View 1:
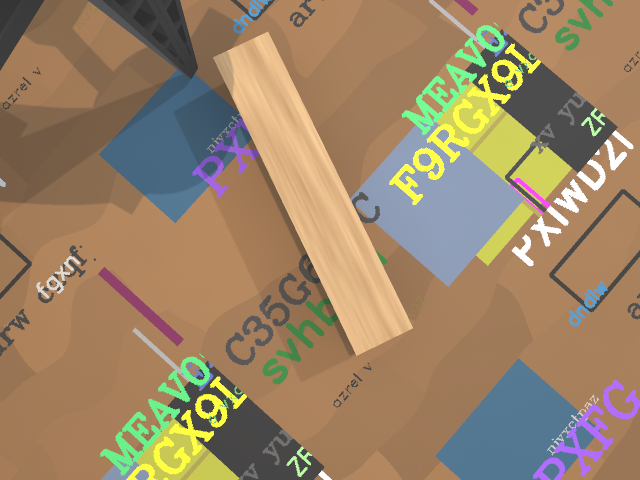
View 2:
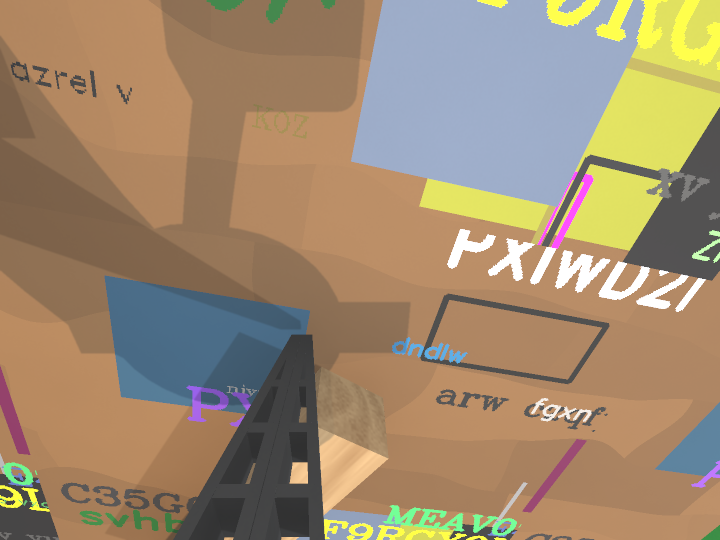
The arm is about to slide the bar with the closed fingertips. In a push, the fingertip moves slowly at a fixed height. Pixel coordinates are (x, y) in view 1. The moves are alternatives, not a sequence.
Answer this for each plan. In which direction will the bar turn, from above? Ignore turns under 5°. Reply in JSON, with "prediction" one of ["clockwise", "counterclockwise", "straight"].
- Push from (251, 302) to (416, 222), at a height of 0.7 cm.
{"prediction": "counterclockwise"}
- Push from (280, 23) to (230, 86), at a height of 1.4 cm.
{"prediction": "counterclockwise"}
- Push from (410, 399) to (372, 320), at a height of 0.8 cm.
{"prediction": "straight"}
